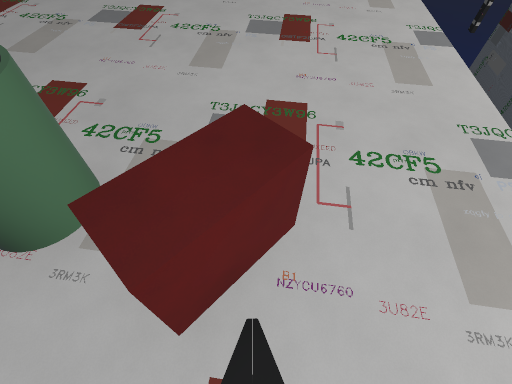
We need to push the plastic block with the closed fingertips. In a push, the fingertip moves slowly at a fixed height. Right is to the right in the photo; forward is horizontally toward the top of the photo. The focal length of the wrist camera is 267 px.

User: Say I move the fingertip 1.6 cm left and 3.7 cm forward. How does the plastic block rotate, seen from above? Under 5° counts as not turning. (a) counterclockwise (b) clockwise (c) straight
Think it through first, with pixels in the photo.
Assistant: The push goes from (252, 322) to (226, 255).
In the photo, it goes mostly up.
The center of mass is at (212, 217). Projected to the push's height, it's at (217, 241).
The push's line passes through the center of mass.
Pushing up, through the center of mass, slides it with almost no turn.
Answer: c
